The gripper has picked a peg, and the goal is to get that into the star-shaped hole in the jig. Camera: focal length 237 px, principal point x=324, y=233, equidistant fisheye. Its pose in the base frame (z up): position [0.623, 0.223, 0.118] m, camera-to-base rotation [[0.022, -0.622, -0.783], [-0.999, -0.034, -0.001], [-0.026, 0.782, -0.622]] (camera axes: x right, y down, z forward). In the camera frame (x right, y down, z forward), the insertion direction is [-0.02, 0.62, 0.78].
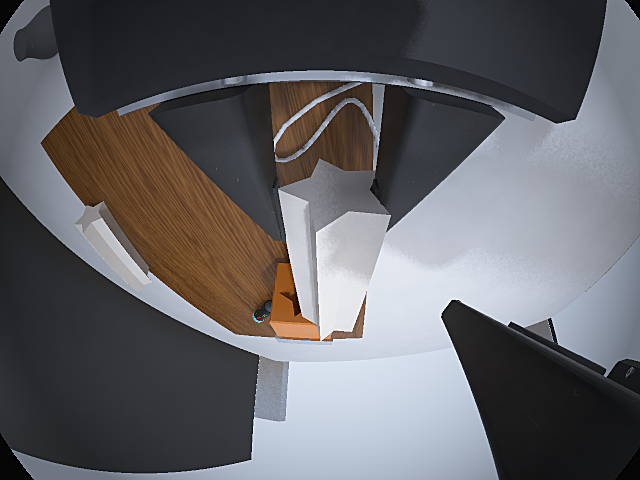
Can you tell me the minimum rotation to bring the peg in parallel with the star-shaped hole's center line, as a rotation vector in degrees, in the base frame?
[0, -2, -1]
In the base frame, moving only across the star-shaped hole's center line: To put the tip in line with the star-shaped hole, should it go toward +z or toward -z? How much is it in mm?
-z, 20.1 mm
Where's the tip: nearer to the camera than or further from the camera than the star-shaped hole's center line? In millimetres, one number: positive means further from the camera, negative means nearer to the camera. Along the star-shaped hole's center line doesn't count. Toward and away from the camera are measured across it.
-21.3
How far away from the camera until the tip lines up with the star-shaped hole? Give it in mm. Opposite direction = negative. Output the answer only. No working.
21.3
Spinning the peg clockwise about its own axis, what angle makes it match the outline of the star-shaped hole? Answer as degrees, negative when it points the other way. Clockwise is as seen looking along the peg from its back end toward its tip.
1
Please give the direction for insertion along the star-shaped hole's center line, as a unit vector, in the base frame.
[-1.00, 0.00, 0.00]
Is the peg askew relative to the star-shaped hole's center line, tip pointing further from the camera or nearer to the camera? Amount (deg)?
nearer, 2°
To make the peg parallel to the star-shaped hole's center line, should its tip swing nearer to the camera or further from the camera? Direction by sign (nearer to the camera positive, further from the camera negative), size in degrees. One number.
-2
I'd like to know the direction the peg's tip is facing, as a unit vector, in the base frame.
[-1.00, -0.02, 0.03]
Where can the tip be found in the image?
x=329, y=316
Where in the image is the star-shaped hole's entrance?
x=304, y=294
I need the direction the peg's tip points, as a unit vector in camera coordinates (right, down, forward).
[0.00, 0.64, 0.76]
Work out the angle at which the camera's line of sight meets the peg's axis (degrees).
20°
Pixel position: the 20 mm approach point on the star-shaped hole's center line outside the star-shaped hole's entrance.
x=303, y=283
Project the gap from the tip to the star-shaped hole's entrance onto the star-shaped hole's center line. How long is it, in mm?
2.5 mm
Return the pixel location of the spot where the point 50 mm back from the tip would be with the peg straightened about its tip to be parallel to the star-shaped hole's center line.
x=332, y=290
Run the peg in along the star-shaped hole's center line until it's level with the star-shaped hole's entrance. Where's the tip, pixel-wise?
x=329, y=317
